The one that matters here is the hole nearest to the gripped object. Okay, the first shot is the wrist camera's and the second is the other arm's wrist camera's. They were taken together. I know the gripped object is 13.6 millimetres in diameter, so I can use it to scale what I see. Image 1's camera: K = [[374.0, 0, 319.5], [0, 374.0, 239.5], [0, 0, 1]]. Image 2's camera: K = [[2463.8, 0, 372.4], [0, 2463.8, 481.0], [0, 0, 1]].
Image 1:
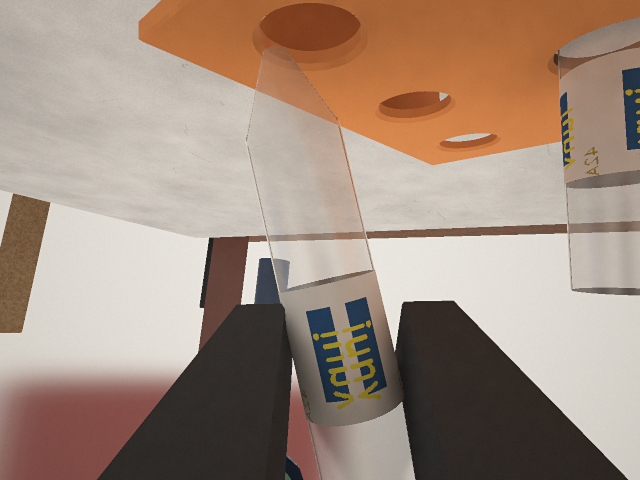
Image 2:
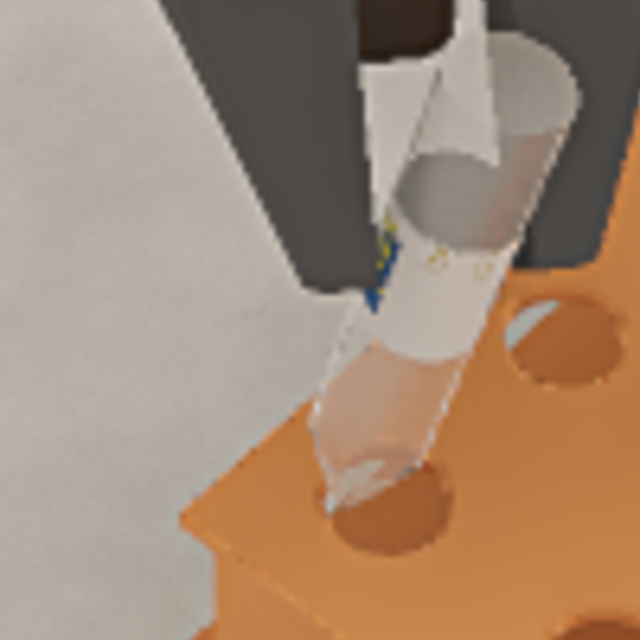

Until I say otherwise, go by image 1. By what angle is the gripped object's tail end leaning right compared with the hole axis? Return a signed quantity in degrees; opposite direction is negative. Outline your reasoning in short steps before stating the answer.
Leading end at [274, 52]
50 mm back along its center line: [354, 399]
If it were straight, that would be at [279, 407]
The difference has a component of 74.5 px right
At about 7.33 px/mm, that's 74.5 / 7.33 = 10.2 mm
Its tail end leans asin(10.2 / 50) = 12° that way, so its leading end points left
Final answer: +12
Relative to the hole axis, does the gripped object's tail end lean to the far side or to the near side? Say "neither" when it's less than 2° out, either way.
neither
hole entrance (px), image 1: [310, 42]
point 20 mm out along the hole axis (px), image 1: [313, 179]
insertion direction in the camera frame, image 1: [-0.02, -1.00, 0.05]
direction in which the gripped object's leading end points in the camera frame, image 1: [-0.22, -0.97, 0.06]
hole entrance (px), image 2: [388, 497]
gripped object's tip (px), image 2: [344, 495]
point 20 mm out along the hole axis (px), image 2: [397, 394]
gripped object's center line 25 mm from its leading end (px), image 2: [398, 360]
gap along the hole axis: 1.4 mm
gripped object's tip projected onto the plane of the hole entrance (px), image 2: [343, 502]
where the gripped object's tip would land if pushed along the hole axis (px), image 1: [274, 43]
